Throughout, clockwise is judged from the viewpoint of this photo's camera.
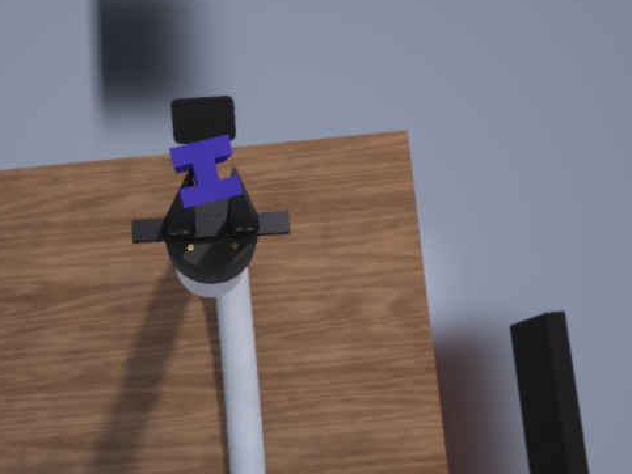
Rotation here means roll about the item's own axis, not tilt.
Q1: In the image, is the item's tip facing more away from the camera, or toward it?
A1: Toward
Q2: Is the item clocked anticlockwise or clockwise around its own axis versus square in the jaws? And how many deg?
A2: Anticlockwise, 10 degrees
